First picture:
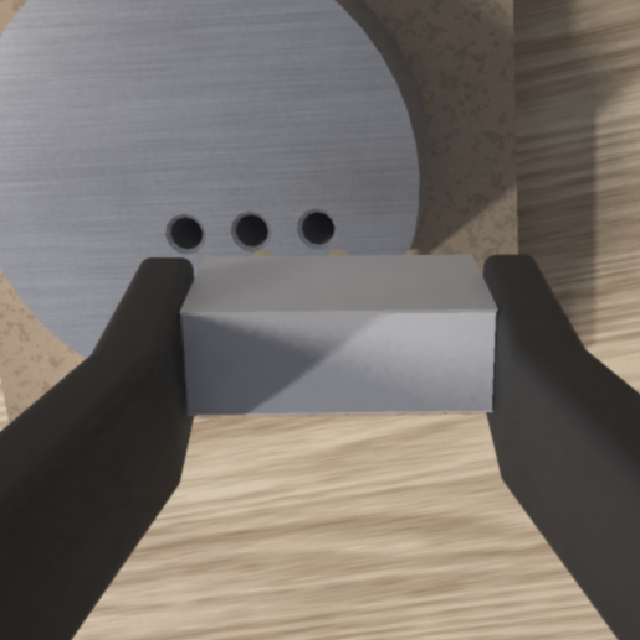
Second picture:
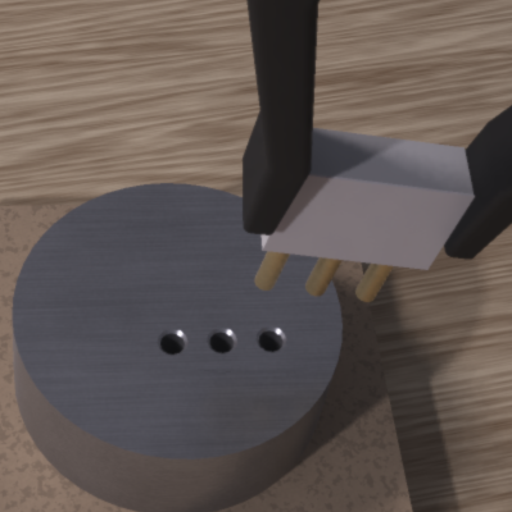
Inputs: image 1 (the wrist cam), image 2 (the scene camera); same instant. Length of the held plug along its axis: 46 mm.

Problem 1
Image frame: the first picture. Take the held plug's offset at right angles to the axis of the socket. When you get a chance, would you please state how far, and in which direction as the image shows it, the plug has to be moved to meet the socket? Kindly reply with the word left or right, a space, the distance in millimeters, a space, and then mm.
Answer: left 19.0 mm
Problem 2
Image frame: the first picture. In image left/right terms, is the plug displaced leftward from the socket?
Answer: No
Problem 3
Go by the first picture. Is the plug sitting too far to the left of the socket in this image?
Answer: No
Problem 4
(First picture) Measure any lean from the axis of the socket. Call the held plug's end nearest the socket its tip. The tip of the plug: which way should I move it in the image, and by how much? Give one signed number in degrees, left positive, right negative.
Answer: -8°
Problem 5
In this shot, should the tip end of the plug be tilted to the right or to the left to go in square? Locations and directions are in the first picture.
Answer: It should be tilted to the right.
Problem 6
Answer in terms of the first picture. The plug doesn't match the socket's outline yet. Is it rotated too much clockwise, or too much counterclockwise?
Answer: It's rotated too much clockwise.
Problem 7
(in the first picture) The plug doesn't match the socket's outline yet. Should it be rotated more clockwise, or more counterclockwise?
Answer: It should be rotated more counterclockwise.
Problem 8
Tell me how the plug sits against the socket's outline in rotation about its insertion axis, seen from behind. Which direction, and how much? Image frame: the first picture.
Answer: Clockwise, 4 degrees
